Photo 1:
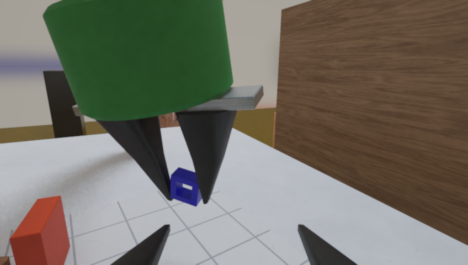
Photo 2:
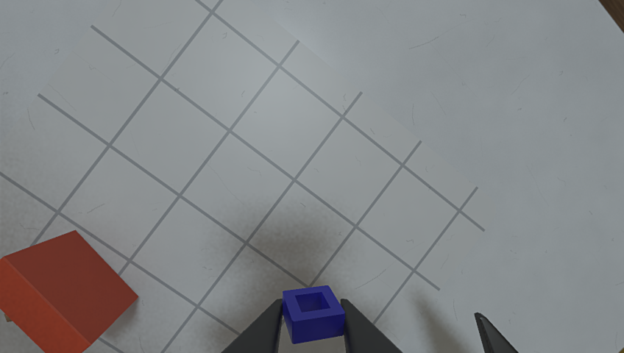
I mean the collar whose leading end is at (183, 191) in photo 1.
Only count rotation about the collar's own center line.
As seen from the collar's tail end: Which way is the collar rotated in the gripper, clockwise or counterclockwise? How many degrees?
Counterclockwise, 16 degrees
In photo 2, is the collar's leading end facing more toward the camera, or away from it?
Away
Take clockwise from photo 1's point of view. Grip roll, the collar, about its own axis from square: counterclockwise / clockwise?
Clockwise
